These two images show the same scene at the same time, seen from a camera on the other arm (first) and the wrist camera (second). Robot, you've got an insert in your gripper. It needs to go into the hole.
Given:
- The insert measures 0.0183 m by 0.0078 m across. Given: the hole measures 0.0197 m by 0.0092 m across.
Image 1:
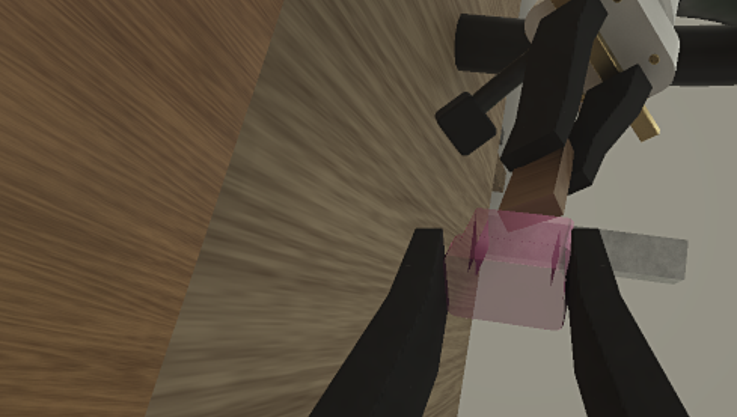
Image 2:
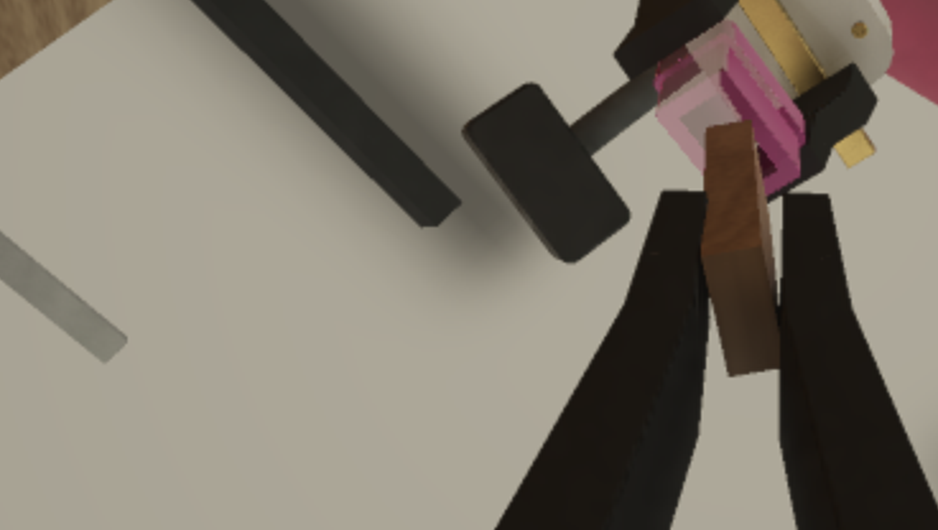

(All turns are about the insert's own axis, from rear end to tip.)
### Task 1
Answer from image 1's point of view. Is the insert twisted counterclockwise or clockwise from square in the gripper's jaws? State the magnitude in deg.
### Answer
10.9° clockwise
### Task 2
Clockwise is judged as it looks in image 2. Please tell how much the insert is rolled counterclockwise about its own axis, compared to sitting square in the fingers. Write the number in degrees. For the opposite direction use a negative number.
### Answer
10.9
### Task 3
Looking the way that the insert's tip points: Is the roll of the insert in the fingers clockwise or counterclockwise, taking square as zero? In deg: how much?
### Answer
10.9° counterclockwise
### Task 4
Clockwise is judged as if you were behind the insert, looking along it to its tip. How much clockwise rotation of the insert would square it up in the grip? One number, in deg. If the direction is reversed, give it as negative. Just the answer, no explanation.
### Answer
10.9
